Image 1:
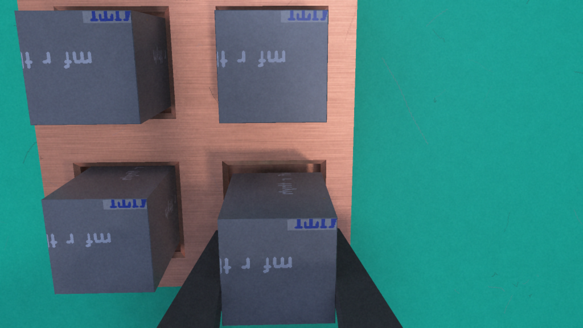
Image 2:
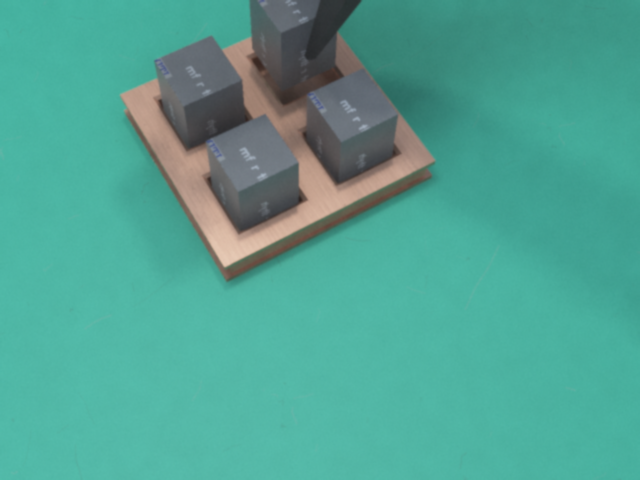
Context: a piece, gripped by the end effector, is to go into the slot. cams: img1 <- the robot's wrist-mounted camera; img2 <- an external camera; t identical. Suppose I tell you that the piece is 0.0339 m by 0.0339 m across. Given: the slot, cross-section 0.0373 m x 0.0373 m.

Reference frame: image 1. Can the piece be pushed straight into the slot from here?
Yes. It's lined up and straight, so guide it straight in.
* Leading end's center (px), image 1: x=277, y=214
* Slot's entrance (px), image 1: x=274, y=209
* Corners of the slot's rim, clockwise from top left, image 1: x=227, y=165, x=321, y=164, x=320, y=251, x=230, y=252
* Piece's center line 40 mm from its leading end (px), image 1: x=278, y=260
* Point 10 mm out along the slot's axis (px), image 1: x=274, y=218
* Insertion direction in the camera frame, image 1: [-0.03, -0.24, 0.97]
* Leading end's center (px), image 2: x=293, y=57
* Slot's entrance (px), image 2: x=295, y=66
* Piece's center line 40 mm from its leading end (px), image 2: x=293, y=9
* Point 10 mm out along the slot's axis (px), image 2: x=295, y=55
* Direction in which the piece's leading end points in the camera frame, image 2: [-0.02, 0.47, 0.88]
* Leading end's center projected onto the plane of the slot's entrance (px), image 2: x=293, y=66
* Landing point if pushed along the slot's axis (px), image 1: x=277, y=208
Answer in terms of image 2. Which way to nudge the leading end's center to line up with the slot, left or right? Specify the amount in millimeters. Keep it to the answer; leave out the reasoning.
Right, 1.1 mm
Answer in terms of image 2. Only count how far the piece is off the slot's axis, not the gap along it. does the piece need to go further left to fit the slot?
no
